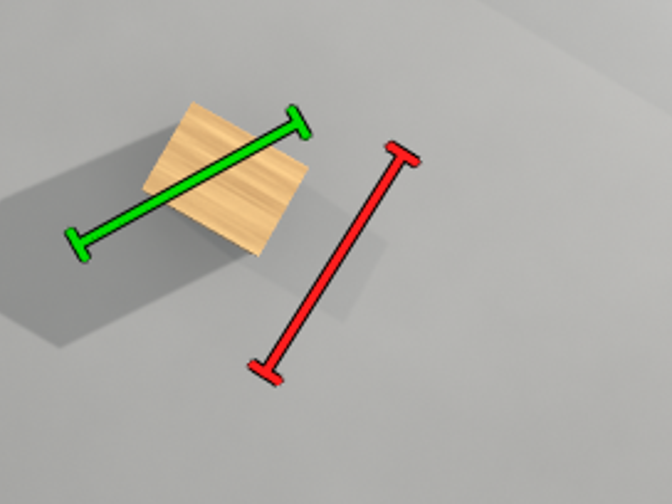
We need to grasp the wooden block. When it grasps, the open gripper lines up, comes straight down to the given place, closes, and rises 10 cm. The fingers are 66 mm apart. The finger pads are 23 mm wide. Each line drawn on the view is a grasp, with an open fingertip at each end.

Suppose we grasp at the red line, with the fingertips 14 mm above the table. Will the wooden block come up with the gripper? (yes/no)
no
